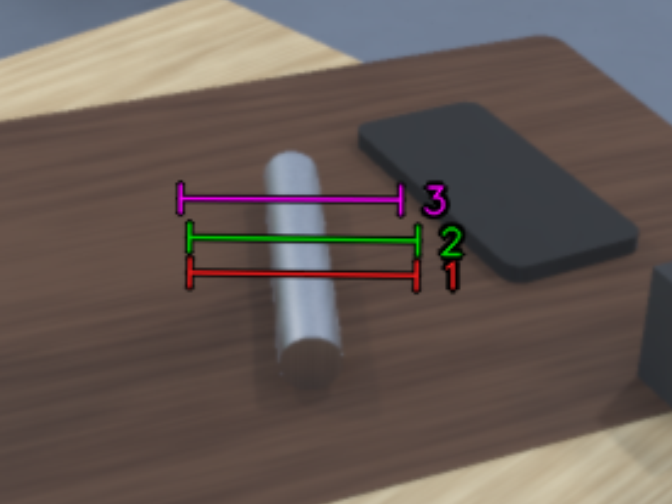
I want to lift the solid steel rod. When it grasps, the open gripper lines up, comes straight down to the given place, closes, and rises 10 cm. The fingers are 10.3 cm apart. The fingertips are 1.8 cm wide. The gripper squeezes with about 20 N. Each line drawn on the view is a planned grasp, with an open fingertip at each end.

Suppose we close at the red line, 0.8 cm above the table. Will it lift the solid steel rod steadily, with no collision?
Yes.
